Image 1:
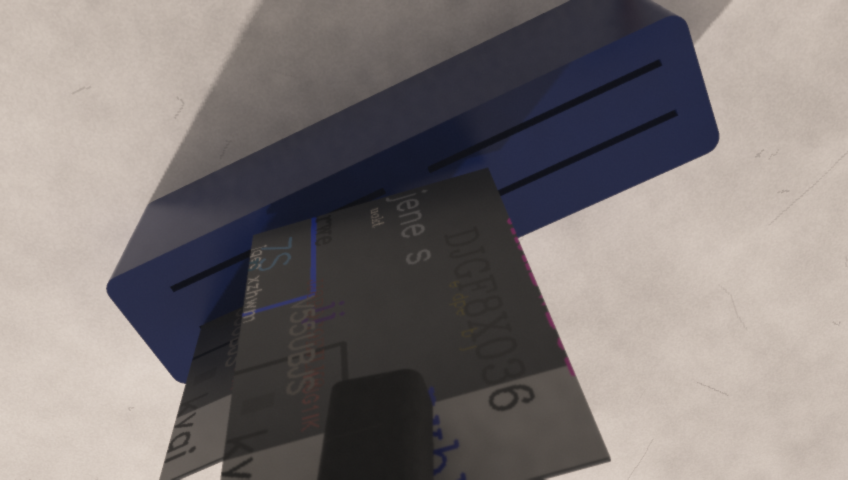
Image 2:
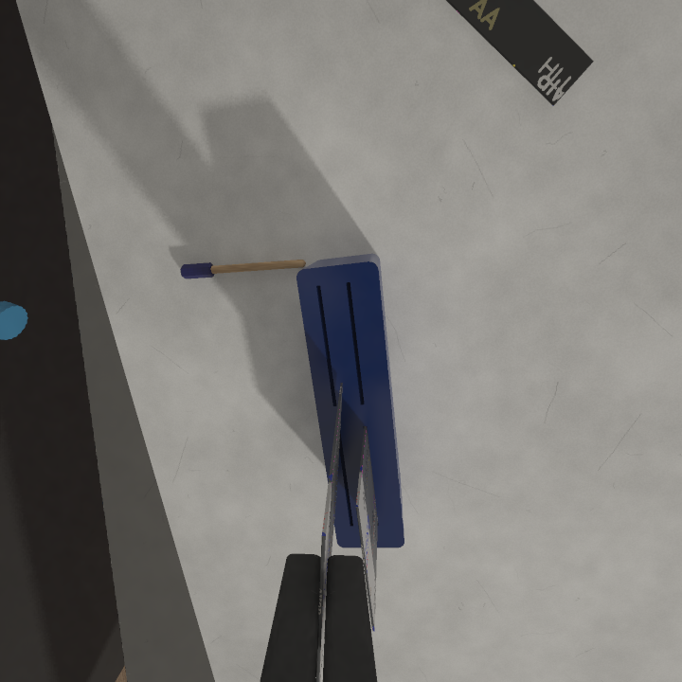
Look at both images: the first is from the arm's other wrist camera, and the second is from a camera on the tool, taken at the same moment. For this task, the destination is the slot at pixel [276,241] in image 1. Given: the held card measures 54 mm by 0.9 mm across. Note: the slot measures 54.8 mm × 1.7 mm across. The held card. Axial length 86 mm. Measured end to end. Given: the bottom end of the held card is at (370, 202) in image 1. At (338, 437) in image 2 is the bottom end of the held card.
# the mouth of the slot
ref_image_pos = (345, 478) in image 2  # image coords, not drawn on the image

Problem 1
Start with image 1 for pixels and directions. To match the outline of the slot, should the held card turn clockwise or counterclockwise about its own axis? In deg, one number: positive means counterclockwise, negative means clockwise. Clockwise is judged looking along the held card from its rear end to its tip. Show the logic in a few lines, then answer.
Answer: Across its tip, its midline runs from (259, 234) to (482, 170)
Matched to the slot, that would run from (268, 249) to (476, 153)
So it's rolled about 10° clockwise
=> 10
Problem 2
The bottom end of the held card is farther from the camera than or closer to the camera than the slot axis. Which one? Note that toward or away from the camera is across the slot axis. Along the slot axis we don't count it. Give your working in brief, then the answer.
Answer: Image 1: tip at (370, 202), slot at (276, 241)
Image 2: tip at (338, 437), slot at (345, 478)
Let g be the gap along the axis, d the offset away from image 1's camera, and s the offset to the right in image 1
s ≈ 20.5 mm
In image 1 it looks -11.4 mm out along the axis: 0.47 g + 0.88 d - 0.11 s = -11.4
In image 2 it looks -5.7 mm across the axis (right is positive): 0.96 d + 0.27 s = -5.7
Solving: g = 2.5 mm, d = -11.7 mm
=> closer
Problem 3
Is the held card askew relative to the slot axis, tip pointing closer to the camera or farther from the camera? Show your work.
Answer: If it were straight, the held card would be seen about 25° from end-on
It's seen about 28° from end-on
Its rear end leans 28 - 25 = 3° farther from the camera, so its tip points closer to the camera
=> closer
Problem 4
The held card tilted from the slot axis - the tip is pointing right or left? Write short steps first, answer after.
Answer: Tip at (370, 202)
50 mm back along its center line: (387, 342)
If it were straight, that would be at (380, 329)
The difference has a component of 8.3 px right
At about 5.99 px/mm, that's 8.3 / 5.99 = 1.4 mm
Its rear end leans asin(1.4 / 50) = 2° that way, so its tip points left
=> left
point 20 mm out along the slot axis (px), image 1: (269, 286)
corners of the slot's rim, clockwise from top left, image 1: (172, 285), (380, 188), (383, 194), (176, 291)
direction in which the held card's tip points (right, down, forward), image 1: [-0.11, -0.51, 0.85]
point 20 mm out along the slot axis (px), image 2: (340, 508)
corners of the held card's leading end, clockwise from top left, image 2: (340, 385), (342, 385), (337, 485), (335, 485)
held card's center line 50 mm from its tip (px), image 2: (330, 518)
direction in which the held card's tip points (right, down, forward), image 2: [0.06, -0.28, 0.96]
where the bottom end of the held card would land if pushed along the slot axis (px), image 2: (339, 434)
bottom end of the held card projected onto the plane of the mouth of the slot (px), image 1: (370, 198)
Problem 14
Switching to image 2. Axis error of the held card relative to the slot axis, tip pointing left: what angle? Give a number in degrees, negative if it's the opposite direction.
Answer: 3
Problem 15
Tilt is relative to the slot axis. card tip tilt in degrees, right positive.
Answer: -3
